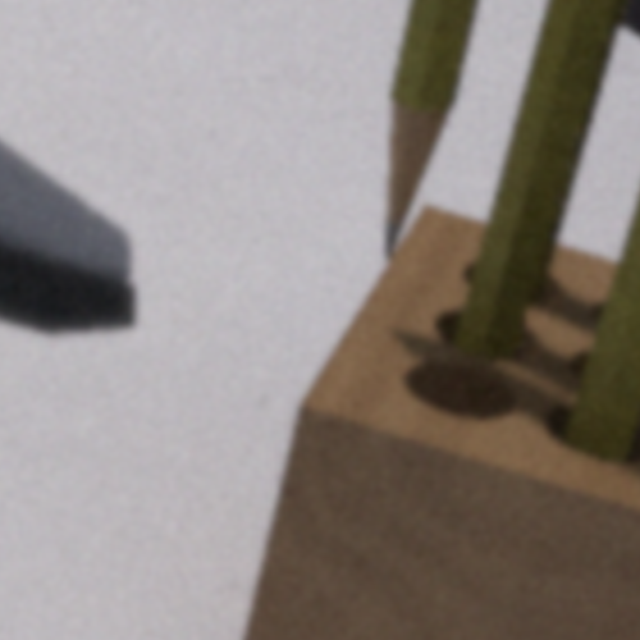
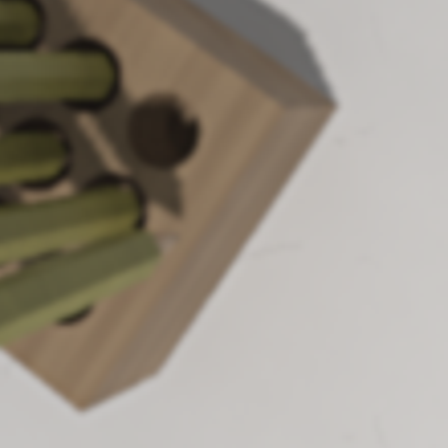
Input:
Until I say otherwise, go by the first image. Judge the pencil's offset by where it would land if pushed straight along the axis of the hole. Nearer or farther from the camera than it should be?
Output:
farther
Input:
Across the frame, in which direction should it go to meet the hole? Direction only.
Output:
right
